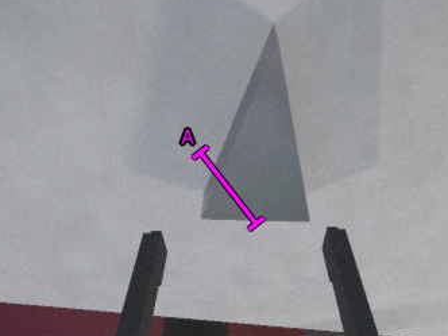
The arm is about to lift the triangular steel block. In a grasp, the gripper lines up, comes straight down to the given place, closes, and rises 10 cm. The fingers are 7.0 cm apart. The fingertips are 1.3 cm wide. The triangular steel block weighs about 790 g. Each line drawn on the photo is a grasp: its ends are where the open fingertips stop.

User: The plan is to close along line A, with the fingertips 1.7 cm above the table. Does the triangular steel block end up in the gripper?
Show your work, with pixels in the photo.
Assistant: Open fingertips: (200, 152) and (256, 223)
Way in: clear.
The fingers overlap it by 0.8 cm from their tips.
They meet a corner or a slope.
That's too steep for friction to hold.
Answer: No
